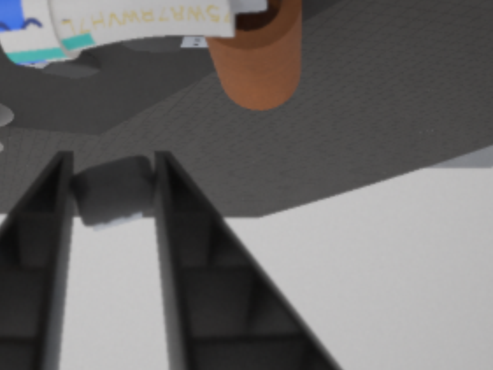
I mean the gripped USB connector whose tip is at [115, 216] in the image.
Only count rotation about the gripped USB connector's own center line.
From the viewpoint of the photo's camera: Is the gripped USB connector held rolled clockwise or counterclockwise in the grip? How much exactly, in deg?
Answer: 16.3° counterclockwise
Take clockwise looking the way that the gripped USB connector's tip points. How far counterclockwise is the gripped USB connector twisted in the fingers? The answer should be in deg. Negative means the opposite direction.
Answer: 16.3
